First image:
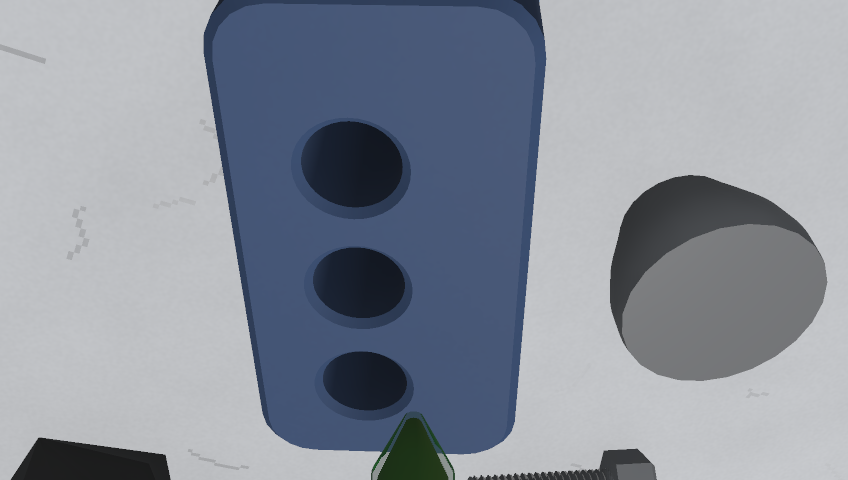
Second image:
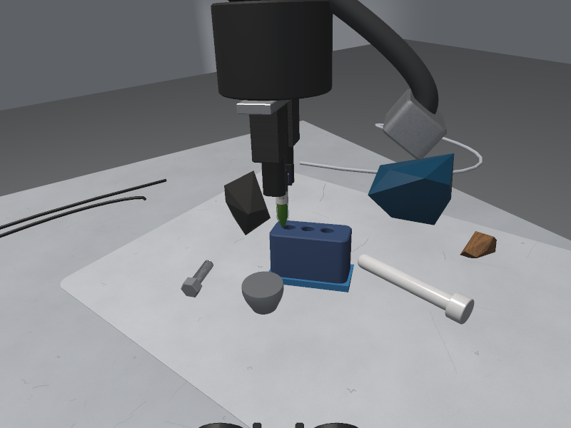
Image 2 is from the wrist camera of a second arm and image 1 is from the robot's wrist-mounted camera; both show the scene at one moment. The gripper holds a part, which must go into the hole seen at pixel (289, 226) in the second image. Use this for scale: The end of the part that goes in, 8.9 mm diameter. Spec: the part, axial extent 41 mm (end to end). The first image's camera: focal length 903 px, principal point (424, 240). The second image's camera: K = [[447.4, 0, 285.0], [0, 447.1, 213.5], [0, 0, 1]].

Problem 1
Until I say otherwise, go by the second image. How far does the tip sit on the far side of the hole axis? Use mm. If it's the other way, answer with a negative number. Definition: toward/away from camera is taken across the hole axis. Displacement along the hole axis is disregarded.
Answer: -4.5

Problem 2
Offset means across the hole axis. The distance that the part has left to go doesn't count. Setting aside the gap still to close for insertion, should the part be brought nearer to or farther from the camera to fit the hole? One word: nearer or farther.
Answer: farther

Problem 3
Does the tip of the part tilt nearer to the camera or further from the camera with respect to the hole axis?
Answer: further
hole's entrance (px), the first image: (364, 387)
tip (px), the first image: (413, 417)
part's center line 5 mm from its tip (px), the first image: (413, 453)
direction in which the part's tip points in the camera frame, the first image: [0.00, -0.61, 0.79]
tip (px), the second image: (283, 227)
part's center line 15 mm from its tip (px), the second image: (282, 208)
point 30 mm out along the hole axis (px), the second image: (288, 188)
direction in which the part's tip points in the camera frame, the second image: [0.03, 0.91, 0.41]
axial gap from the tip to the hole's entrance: 1.4 mm
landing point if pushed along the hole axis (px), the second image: (283, 229)
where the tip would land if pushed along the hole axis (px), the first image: (414, 408)
